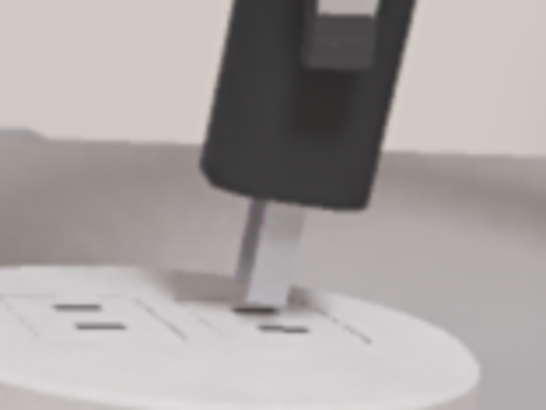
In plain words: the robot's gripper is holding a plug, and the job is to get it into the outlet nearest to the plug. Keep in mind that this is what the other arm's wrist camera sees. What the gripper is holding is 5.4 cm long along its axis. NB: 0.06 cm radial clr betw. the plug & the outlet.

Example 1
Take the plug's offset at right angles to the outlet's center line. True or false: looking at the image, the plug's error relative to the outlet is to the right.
False
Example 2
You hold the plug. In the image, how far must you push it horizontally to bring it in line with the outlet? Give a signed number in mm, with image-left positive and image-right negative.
-2.2 mm
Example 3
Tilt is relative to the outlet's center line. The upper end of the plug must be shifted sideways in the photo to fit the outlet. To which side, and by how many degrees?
Left, 5°
